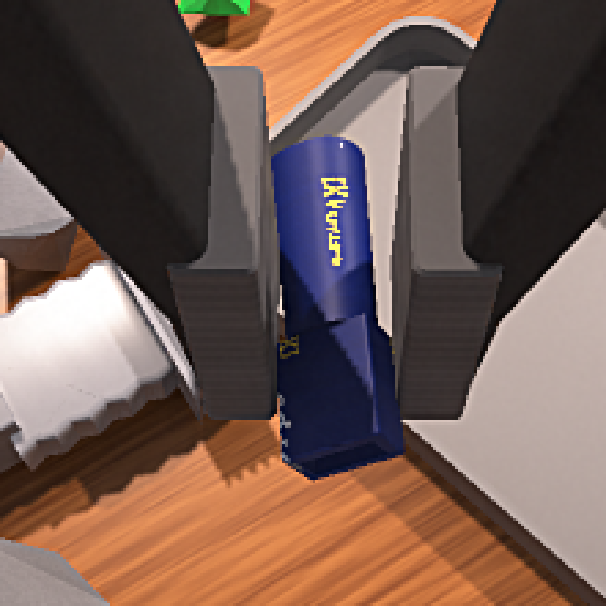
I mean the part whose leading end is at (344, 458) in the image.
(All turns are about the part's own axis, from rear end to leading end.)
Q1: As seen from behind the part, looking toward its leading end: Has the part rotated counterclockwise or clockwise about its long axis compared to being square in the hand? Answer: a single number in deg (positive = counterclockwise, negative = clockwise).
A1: -28

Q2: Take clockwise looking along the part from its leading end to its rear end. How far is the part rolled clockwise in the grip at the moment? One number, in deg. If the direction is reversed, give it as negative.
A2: -28
